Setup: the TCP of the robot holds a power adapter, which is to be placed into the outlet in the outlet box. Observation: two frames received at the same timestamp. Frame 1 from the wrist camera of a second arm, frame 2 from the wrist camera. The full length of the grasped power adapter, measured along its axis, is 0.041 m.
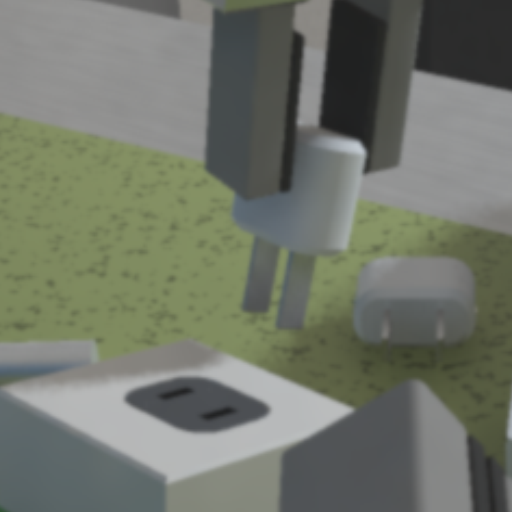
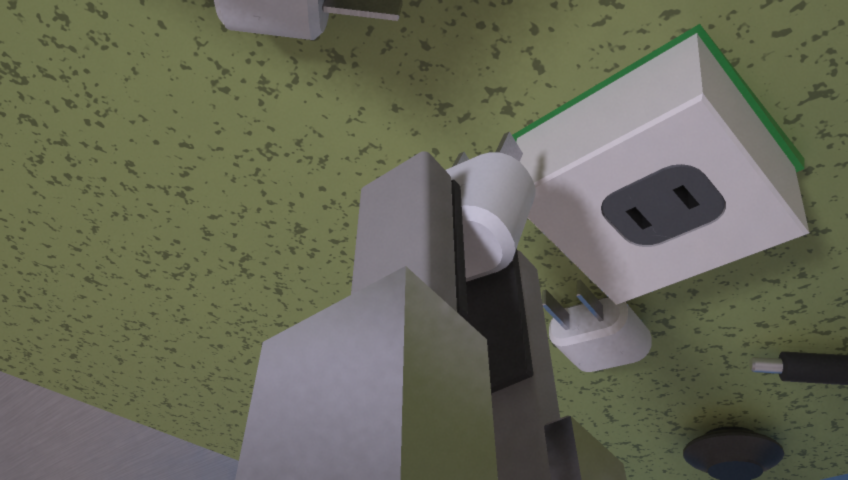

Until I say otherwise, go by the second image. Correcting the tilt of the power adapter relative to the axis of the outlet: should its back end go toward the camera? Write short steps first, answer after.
Leading end at (490, 152)
20 mm back along its center line: (468, 198)
If it were straight, that would be at (478, 211)
The difference has a component of 10.5 px toward the camera
At about 3.4 px/mm, that's 10.5 / 3.4 = 3.1 mm
Its back end leans asin(3.1 / 20) = 9° that way, so its leading end points away from the camera
So: no

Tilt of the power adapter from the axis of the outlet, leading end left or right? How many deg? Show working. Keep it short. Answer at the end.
Leading end at (490, 152)
20 mm back along its center line: (468, 198)
If it were straight, that would be at (478, 211)
The difference has a component of 9.5 px left
At about 4.61 px/mm, that's 9.5 / 4.61 = 2.1 mm
Its back end leans asin(2.1 / 20) = 6° that way, so its leading end points right
So: 6 deg right

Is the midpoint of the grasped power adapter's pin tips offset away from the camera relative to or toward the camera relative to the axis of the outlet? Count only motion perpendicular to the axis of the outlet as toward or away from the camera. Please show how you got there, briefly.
The second image: leading end at (490, 152), outlet at (662, 208)
The first image: leading end at (271, 321), outlet at (196, 403)
Let g be the gap along the axis, d the offset away from the second image's camera, and s the offset to the right in the second image
s ≈ -40.9 mm
In the second image it looks -14.6 mm out along the axis: 0.68 g + 0.72 d + 0.12 s = -14.6
In the first image it looks 15.7 mm across the axis (right is positive): -1.0 d + 0.01 s = 15.7
Solving: g = 2.8 mm, d = -16.1 mm
So: toward

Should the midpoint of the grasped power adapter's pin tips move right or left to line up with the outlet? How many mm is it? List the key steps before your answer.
Leading end at (490, 152), outlet at (662, 208)
Gap along the axis ≈ 2.8 mm
Pushed straight in, it lands at (492, 145)
Its miss has a component of 174.3 px left
Scale that way ≈ 4.26 px/mm
Offset = 174.3 / 4.26 = 40.9 mm
So: 40.9 mm right

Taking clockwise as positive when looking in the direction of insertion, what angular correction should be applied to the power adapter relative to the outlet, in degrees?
-7°

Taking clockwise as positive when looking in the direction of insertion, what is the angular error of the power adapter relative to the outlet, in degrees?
7°
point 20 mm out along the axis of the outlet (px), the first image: (198, 302)
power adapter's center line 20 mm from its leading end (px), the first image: (288, 229)
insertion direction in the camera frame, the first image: [-0.06, 0.90, 0.43]
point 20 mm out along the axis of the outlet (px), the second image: (663, 269)
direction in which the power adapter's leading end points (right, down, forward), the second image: [0.31, -0.58, 0.75]
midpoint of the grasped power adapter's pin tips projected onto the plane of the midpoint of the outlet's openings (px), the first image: (270, 333)
